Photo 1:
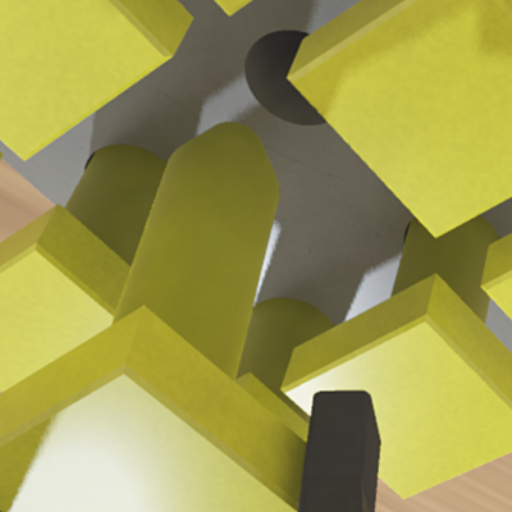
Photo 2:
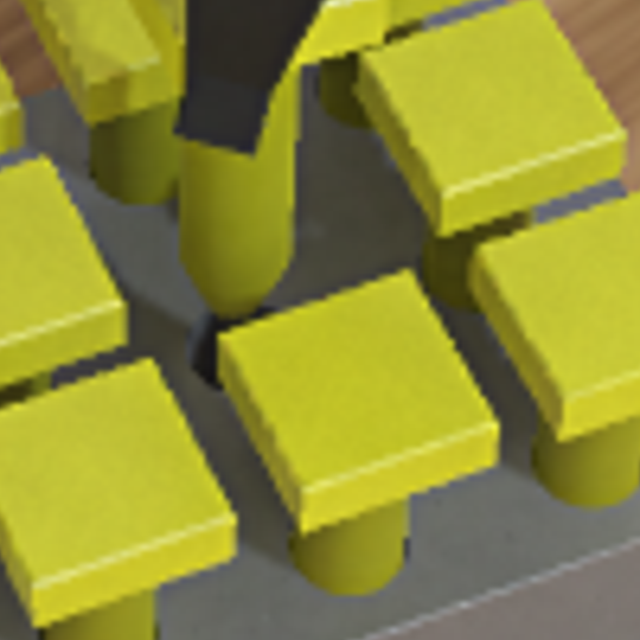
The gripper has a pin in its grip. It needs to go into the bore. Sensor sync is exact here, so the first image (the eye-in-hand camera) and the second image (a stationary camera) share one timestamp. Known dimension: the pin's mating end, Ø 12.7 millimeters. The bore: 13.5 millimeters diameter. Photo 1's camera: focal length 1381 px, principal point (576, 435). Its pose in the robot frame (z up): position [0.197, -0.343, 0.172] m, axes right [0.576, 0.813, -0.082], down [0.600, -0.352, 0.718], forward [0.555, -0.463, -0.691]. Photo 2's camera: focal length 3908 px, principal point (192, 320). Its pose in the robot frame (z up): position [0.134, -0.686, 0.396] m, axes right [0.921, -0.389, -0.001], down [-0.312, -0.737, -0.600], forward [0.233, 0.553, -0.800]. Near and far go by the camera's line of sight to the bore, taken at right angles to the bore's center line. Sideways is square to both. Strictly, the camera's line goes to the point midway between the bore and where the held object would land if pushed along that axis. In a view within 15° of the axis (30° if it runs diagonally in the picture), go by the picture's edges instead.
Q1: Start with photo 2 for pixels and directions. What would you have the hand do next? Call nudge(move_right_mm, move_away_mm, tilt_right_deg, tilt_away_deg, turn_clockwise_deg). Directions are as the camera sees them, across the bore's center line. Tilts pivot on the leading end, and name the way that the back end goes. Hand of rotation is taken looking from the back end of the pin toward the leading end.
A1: nudge(1.1, 4.0, -1, -5, 0)
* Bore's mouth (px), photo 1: (298, 79)
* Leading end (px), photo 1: (234, 146)
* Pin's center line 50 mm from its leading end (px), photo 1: (142, 459)
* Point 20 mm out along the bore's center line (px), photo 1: (259, 173)
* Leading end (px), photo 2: (233, 296)
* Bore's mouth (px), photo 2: (241, 347)
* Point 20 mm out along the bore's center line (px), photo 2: (243, 243)
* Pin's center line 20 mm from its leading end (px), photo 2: (236, 175)
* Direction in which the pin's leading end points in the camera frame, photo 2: [-0.01, 0.67, 0.75]
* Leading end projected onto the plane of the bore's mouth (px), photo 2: (232, 375)
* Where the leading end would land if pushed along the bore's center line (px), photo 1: (265, 75)
